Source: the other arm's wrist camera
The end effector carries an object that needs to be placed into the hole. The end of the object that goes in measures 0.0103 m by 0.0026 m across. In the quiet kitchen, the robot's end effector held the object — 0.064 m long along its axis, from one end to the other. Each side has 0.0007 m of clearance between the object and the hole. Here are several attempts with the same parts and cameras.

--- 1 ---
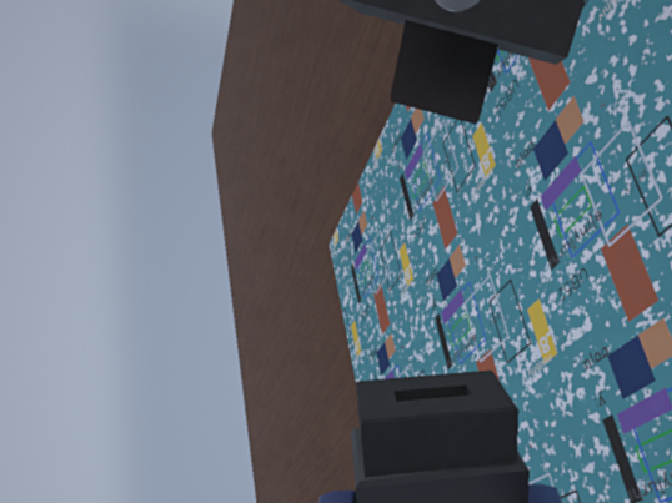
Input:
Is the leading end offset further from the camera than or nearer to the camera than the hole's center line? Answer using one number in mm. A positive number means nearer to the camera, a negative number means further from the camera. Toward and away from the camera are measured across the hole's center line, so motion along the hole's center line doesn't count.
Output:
11.7
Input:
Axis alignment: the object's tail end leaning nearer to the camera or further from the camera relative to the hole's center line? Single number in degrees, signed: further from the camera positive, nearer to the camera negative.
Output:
-3

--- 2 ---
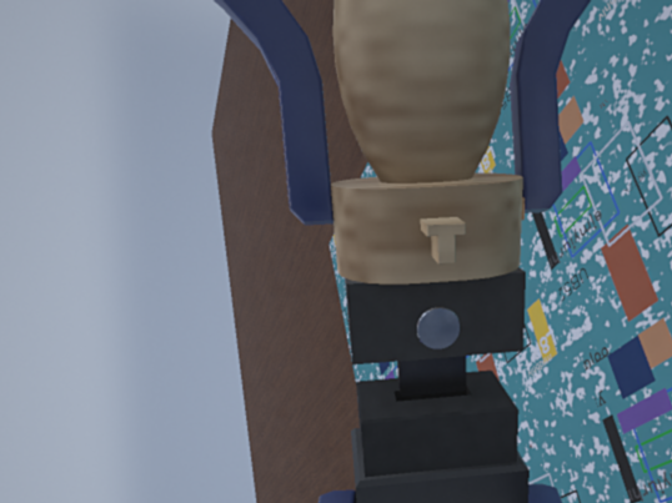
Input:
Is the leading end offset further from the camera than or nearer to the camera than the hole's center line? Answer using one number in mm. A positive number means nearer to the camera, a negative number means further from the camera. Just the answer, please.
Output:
0.0
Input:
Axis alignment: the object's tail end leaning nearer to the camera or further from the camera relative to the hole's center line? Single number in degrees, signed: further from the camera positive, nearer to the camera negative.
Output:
0

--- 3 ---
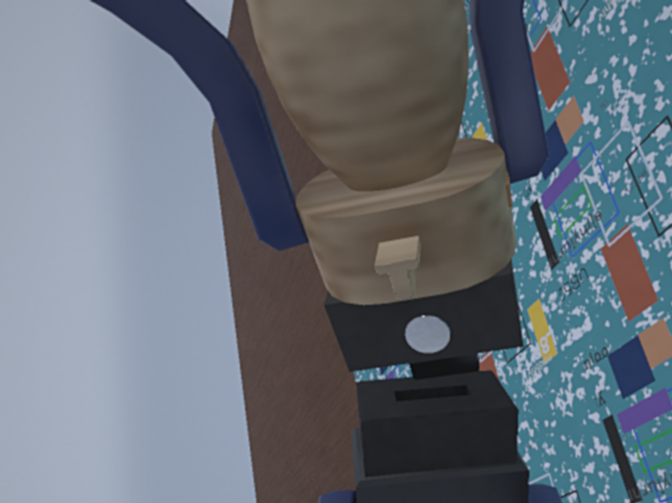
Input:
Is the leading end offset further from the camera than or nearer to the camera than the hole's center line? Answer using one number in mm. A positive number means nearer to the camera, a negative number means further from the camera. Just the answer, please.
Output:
0.2
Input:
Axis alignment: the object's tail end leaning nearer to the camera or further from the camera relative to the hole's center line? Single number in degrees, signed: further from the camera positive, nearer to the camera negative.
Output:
-17

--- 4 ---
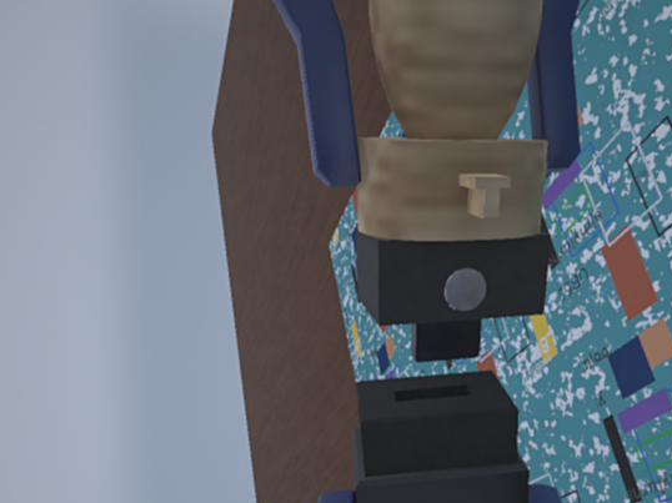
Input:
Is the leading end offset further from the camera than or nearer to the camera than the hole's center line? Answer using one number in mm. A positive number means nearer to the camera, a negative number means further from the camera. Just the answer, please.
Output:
-0.9
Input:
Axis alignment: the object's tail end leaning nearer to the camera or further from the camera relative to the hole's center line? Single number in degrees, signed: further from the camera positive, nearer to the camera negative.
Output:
0

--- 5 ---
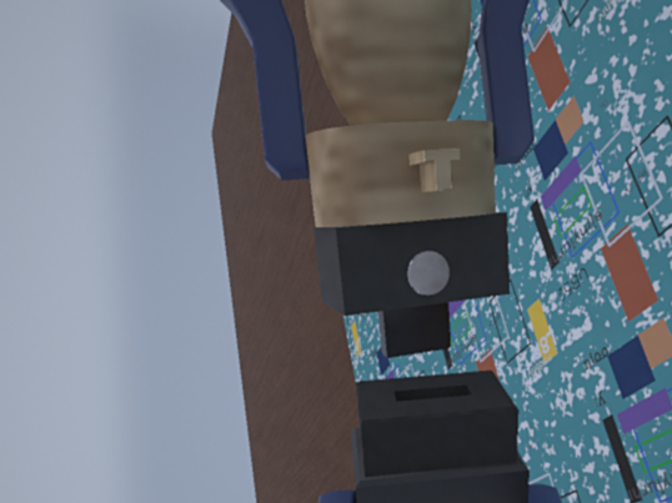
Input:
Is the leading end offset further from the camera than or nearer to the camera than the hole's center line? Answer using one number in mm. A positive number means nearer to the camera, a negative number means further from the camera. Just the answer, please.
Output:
0.2
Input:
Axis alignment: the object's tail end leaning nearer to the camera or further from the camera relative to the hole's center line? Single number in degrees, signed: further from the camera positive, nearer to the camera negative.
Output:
6

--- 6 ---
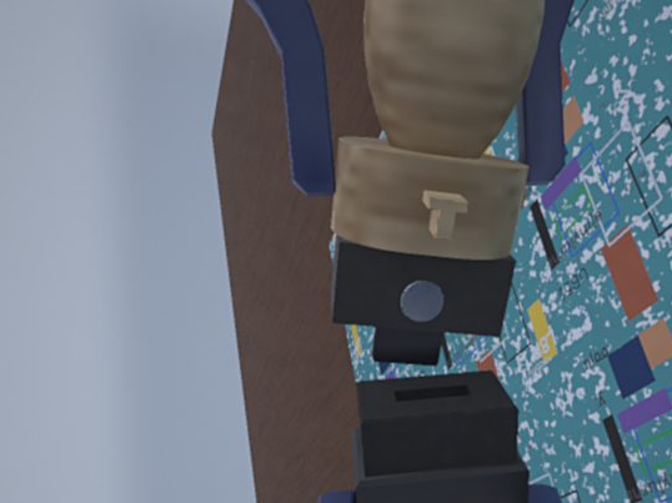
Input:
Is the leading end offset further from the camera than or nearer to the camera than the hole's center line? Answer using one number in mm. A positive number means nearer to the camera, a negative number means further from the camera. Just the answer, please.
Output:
-2.8
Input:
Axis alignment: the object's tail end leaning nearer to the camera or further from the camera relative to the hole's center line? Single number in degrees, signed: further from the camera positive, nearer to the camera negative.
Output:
-3

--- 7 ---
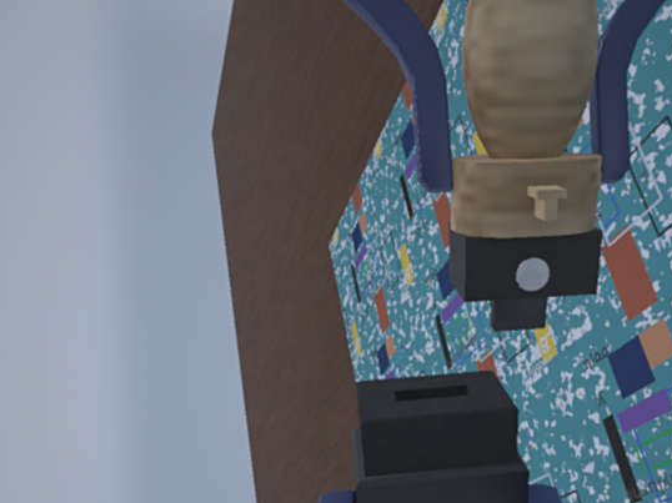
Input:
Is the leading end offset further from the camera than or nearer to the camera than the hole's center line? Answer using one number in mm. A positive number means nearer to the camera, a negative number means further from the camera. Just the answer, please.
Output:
-27.6
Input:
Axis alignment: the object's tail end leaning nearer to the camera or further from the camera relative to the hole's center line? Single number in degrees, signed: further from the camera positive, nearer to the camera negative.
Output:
-1

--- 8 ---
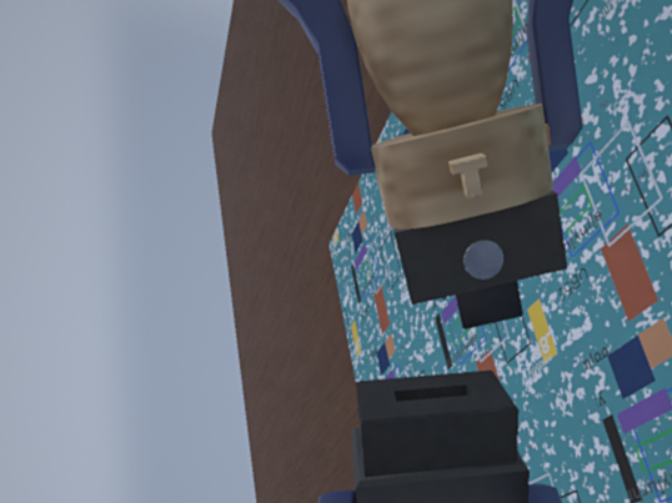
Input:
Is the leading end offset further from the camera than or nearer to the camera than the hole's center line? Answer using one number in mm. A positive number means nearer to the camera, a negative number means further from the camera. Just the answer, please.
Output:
-12.4
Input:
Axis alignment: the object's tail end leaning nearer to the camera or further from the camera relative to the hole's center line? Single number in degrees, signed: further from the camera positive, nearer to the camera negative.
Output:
-3
